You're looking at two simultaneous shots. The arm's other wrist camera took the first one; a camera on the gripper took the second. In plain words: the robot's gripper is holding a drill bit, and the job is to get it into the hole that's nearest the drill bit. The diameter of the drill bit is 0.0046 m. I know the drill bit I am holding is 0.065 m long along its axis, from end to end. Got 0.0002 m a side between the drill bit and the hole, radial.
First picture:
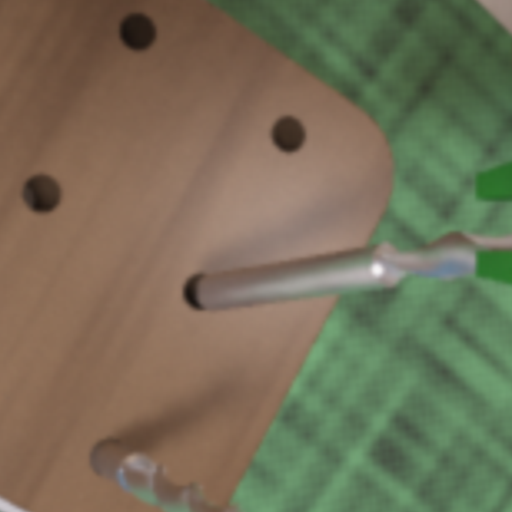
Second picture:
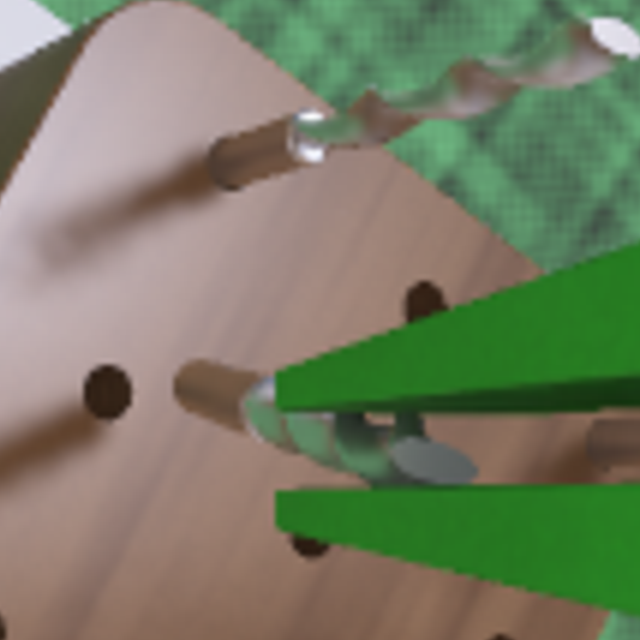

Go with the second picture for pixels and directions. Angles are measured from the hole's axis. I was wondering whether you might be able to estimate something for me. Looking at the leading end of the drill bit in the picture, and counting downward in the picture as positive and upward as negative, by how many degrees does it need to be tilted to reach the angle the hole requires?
+4°

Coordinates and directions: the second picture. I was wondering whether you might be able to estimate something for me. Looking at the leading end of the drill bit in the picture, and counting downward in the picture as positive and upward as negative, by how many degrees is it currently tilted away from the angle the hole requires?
-4°

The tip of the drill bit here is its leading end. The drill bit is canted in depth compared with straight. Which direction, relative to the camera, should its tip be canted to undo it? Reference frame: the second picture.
Toward the camera

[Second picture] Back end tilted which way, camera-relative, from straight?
Toward the camera.

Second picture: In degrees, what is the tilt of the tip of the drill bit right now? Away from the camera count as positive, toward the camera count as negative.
+21°

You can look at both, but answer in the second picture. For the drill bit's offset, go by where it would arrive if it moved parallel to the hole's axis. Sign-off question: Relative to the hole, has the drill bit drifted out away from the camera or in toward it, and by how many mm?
Out away from the camera, 2.8 mm

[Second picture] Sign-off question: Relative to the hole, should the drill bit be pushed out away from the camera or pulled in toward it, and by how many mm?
In toward the camera, 2.8 mm
